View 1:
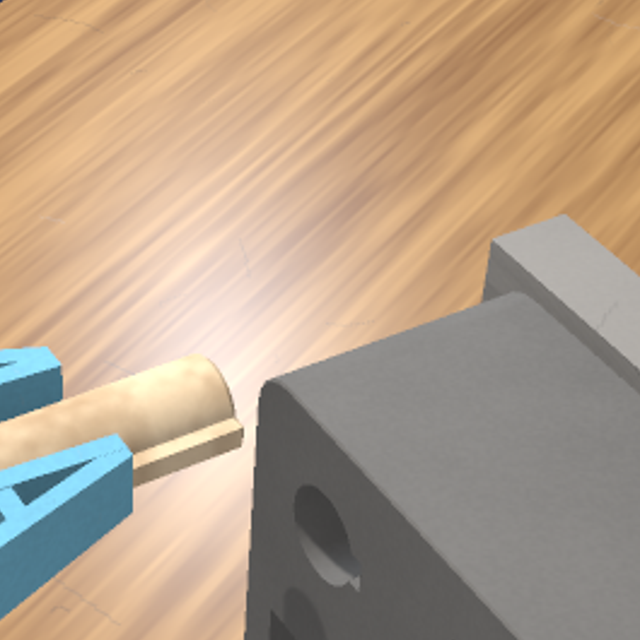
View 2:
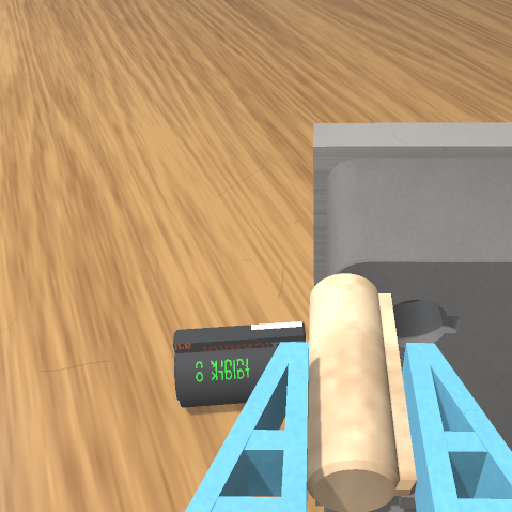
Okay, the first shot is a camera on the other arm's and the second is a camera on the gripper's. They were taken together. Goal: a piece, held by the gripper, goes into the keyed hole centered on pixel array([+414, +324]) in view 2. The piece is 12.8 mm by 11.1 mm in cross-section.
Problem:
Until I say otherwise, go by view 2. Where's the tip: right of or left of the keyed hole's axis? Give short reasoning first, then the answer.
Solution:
Tip at (344, 296), keyed hole at (414, 324)
Gap along the axis ≈ 7.2 mm
Pushed straight in, it lands at (342, 267)
Its miss has a component of 63.8 px left
Scale that way ≈ 5.68 px/mm
Offset = 63.8 / 5.68 = 11.2 mm
Answer: Left

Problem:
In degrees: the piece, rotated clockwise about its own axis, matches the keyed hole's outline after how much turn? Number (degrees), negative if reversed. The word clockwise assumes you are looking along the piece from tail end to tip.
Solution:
-1

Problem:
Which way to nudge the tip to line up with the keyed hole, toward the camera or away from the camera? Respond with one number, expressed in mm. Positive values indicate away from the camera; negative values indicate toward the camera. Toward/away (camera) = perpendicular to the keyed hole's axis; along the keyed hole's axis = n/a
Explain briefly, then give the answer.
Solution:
View 2: tip at (344, 296), keyed hole at (414, 324)
View 1: tip at (214, 397), keyed hole at (322, 535)
Let g be the gap along the axis, d the offset away from view 2's camera, and s the offset to the right in view 2
s ≈ -11.2 mm
In view 2 it looks -6.1 mm out along the axis: 0.72 g + 0.69 d + 0.05 s = -6.1
In view 1 it looks -19.1 mm across the axis (down is positive): 0.75 d + 0.66 s = -19.1
Solving: g = 7.3 mm, d = -15.6 mm
Answer: 15.6
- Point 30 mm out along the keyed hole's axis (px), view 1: (93, 625)
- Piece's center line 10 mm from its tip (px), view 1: (137, 426)
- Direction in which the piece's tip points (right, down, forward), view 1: [0.88, -0.36, 0.30]
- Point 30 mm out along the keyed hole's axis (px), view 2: (441, 477)
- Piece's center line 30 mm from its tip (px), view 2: (352, 469)
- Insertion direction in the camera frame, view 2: [0.01, -0.59, 0.81]
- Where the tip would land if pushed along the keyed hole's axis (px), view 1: (268, 378)
